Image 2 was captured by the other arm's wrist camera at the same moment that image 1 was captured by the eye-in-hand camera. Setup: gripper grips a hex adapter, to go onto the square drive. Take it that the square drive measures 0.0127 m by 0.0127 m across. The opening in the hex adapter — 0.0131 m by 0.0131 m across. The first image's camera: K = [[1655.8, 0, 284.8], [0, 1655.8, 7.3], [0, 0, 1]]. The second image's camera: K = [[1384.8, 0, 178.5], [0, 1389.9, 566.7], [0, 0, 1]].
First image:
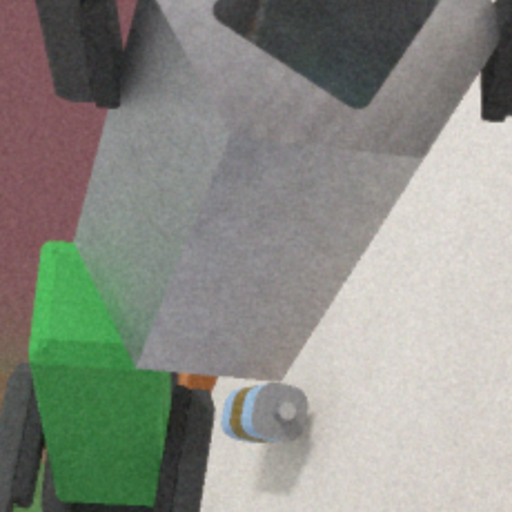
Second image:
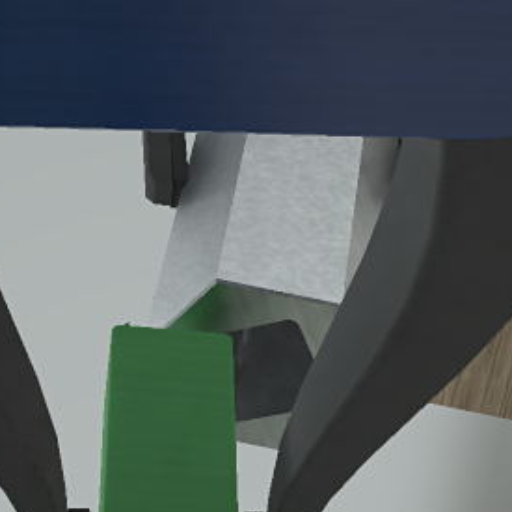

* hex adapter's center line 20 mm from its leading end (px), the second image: (279,260)
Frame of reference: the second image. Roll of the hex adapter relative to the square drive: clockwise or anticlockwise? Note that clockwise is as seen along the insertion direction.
clockwise
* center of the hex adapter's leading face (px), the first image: (214,258)
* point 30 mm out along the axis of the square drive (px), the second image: (168,189)
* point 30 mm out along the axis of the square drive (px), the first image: (86,153)
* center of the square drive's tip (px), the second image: (166,362)
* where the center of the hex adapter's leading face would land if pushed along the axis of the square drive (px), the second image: (260,392)
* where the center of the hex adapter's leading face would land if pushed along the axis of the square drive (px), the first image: (213,271)
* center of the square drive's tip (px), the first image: (99,297)
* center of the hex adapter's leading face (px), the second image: (259,373)
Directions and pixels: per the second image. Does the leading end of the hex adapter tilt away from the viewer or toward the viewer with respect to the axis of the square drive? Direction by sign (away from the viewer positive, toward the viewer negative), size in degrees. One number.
-1
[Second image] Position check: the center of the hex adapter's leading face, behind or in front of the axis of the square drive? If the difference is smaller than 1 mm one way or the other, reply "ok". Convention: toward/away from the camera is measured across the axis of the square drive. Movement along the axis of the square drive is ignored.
behind
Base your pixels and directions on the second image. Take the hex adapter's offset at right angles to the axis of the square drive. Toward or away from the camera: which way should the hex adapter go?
Toward the camera
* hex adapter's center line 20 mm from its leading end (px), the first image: (255,167)
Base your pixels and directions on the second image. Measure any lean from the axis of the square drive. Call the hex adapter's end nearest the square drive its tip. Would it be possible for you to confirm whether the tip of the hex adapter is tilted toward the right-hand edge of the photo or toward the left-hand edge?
It is tilted toward the left-hand edge.
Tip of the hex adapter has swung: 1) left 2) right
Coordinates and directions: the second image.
1
